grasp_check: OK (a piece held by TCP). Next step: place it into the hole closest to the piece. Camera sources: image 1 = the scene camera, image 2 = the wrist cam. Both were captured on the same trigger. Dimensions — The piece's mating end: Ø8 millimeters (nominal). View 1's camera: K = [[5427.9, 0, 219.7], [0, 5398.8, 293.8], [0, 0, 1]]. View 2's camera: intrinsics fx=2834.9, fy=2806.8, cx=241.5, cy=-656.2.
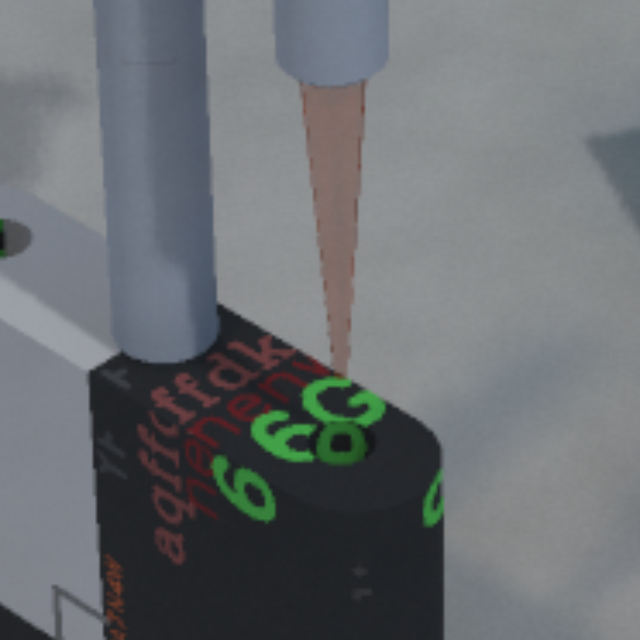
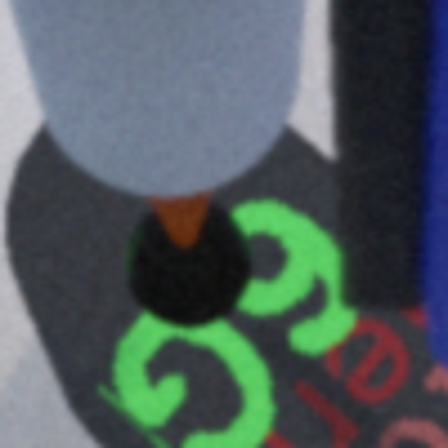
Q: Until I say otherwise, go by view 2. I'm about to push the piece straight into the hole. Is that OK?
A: Yes. It's lined up and straight, so push it straight in.
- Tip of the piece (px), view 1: (340, 375)
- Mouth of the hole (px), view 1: (341, 442)
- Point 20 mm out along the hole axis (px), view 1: (337, 310)
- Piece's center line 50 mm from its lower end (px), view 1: (331, 30)
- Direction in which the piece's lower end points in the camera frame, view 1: [0.03, 0.80, 0.60]
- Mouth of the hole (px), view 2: (189, 263)
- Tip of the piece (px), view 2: (184, 232)
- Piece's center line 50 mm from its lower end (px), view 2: (165, 43)
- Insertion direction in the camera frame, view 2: [0.00, 0.46, 0.89]
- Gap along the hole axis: 10.3 mm
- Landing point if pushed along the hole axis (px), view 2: (187, 260)
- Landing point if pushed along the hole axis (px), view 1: (342, 443)
